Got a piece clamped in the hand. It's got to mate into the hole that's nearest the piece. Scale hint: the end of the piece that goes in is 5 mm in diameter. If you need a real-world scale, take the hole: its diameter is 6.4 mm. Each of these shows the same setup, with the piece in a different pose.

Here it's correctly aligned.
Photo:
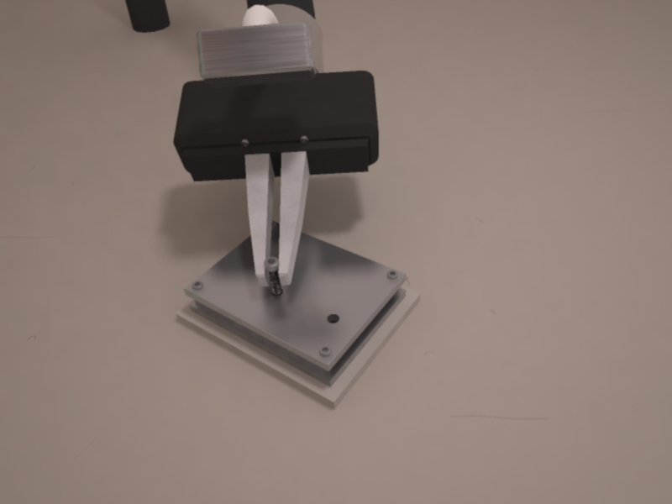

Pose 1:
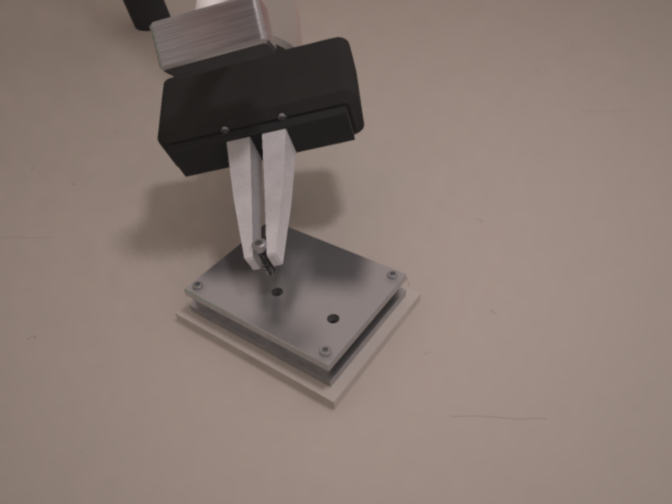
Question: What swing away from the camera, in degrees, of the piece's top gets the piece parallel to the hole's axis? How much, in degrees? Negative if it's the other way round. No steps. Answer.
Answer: -3
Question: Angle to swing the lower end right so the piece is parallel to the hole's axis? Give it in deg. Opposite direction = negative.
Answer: -10
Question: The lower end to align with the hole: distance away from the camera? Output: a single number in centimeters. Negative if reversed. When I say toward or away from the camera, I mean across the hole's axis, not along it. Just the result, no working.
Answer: -0.4

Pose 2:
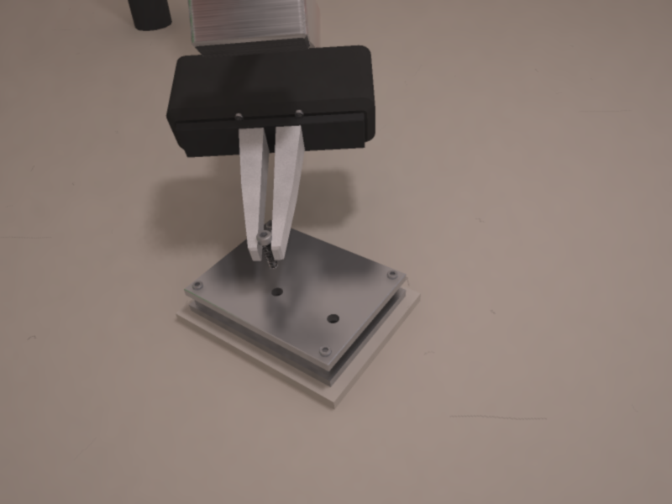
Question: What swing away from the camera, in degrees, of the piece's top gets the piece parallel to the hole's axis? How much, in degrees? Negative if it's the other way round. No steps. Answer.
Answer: 1
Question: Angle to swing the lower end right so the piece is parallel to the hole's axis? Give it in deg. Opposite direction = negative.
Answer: -6
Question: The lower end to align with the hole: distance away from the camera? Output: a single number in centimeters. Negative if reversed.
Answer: -0.5

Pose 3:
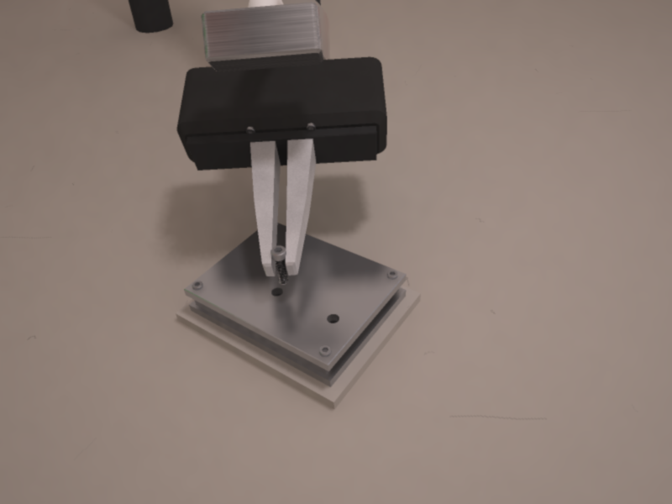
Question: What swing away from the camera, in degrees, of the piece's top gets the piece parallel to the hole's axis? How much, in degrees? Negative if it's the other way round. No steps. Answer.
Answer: 0
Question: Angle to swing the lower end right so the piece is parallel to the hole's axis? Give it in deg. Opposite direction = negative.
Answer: 0
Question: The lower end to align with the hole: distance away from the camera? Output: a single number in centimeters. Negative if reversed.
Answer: 0.3

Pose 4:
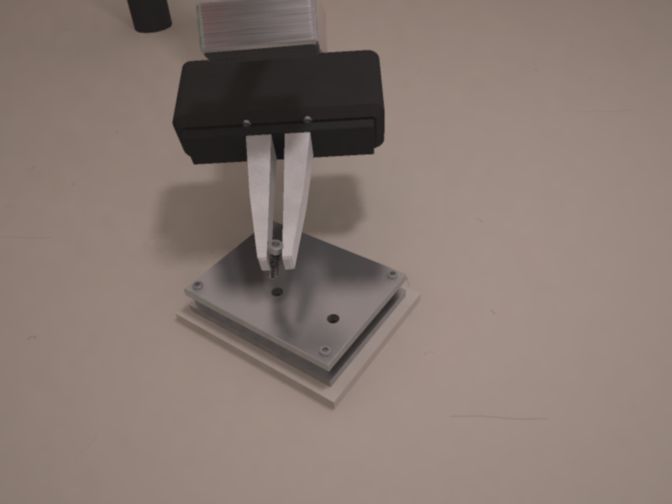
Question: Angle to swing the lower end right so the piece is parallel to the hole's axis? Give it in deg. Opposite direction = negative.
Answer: 11
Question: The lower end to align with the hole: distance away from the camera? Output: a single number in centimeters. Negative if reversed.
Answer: 0.2

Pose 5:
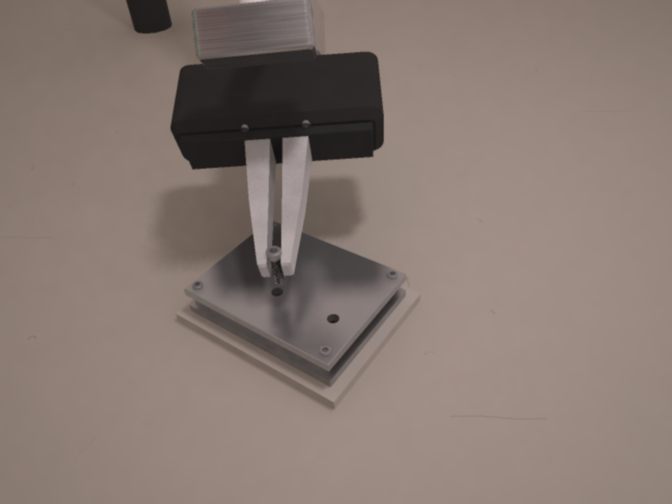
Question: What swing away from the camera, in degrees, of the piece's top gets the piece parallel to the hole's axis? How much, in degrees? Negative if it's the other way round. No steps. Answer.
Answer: 1
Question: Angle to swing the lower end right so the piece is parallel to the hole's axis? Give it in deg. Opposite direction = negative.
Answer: -1
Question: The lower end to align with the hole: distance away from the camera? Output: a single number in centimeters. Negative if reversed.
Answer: 0.5
